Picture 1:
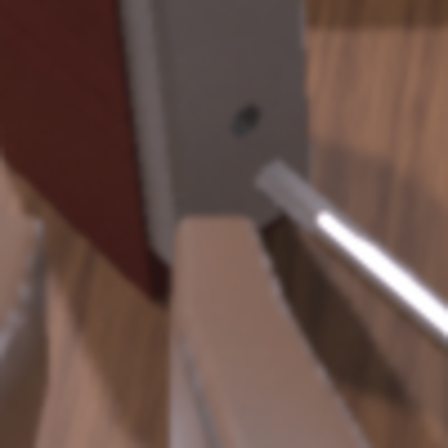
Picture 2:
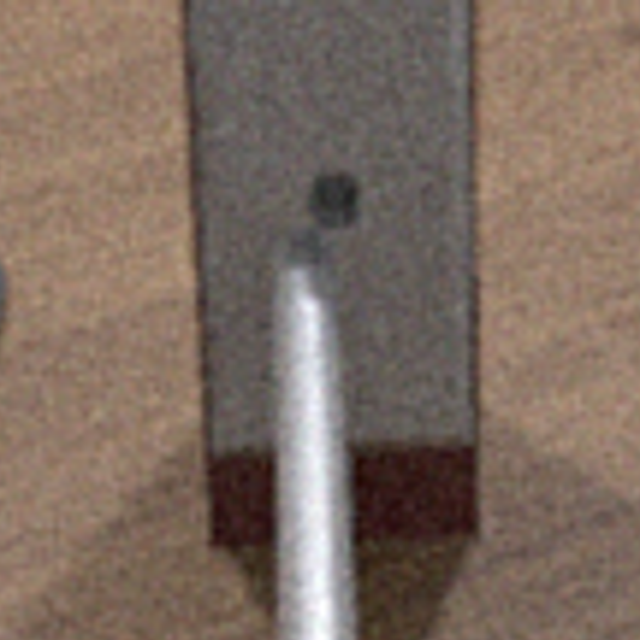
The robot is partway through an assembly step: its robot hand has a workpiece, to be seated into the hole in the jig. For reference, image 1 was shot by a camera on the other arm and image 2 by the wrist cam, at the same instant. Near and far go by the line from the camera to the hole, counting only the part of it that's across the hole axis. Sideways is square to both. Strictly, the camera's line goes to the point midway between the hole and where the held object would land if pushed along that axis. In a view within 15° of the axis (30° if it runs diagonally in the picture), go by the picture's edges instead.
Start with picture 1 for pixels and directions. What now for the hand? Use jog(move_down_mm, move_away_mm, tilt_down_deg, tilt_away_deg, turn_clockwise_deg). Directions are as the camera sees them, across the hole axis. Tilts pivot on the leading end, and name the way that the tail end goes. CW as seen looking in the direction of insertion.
jog(-2.9, -0.3, -1, -1, -6)
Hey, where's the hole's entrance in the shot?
[245, 121]
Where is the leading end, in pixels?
[268, 174]
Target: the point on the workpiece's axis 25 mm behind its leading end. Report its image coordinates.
[421, 306]
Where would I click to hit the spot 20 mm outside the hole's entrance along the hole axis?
[363, 218]
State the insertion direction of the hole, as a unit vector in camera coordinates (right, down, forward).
[-0.62, -0.44, 0.65]
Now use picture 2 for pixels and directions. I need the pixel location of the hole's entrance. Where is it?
[334, 201]
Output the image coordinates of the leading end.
[304, 253]
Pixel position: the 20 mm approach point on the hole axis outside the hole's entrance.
[339, 282]
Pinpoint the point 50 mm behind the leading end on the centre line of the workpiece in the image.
[313, 514]
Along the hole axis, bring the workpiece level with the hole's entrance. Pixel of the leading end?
[303, 226]
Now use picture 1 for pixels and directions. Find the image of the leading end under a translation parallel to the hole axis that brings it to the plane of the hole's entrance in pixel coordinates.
[229, 142]
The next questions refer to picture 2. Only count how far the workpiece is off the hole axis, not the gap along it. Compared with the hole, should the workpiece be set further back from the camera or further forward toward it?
Further forward
